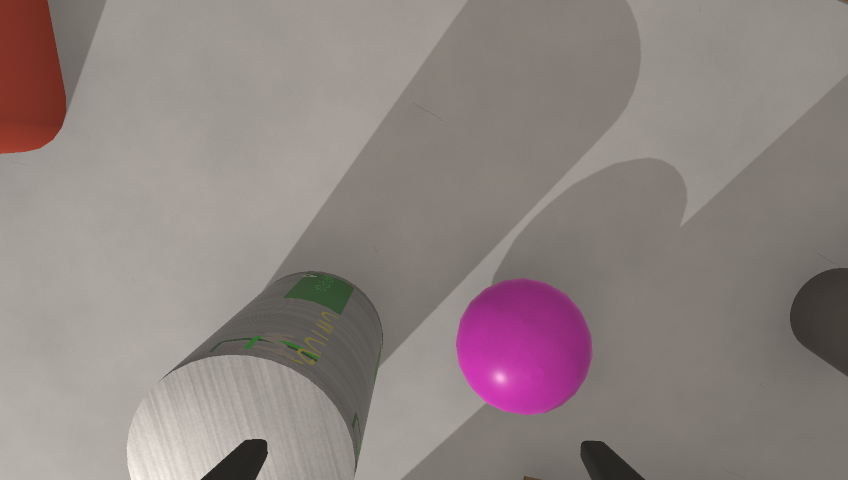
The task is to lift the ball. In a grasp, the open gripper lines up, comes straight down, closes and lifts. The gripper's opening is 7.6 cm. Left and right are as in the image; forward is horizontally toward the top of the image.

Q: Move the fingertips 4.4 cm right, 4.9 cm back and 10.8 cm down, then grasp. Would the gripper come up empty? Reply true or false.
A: true
